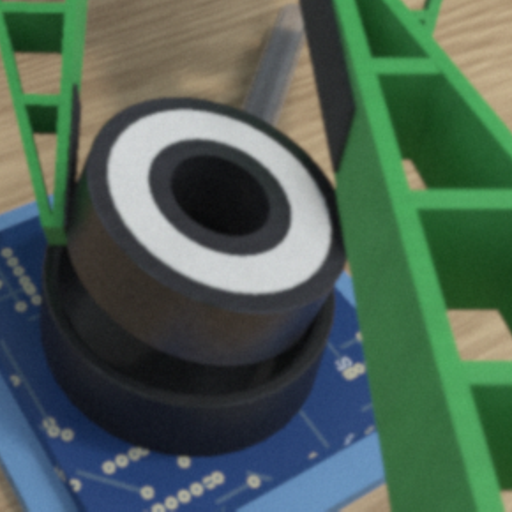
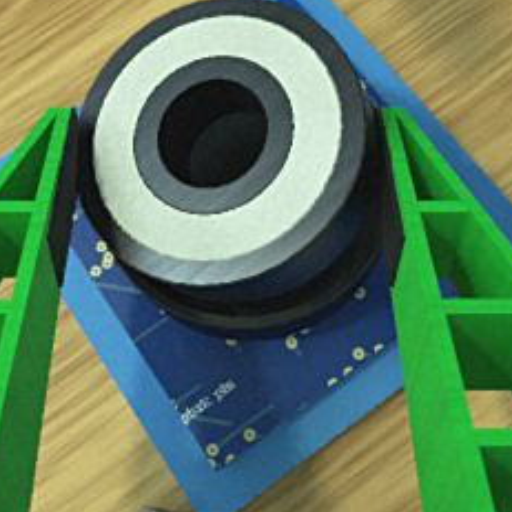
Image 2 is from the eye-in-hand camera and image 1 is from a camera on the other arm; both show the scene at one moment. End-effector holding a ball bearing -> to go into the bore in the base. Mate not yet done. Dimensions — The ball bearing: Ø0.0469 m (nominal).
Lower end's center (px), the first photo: (193, 247)
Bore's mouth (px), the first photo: (188, 274)
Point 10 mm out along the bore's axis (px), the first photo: (194, 238)
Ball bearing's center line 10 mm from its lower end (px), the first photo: (211, 211)
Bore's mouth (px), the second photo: (242, 175)
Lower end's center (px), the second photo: (239, 161)
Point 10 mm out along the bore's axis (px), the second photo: (237, 156)
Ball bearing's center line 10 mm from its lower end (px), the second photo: (220, 142)
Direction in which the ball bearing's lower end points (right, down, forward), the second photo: [0.30, 0.32, 0.90]
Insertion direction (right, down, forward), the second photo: [0.10, 0.35, 0.93]
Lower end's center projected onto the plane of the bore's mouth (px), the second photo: (242, 175)
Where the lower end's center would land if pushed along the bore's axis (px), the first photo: (188, 274)
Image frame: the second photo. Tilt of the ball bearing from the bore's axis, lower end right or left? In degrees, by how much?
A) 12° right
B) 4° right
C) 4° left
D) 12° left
A
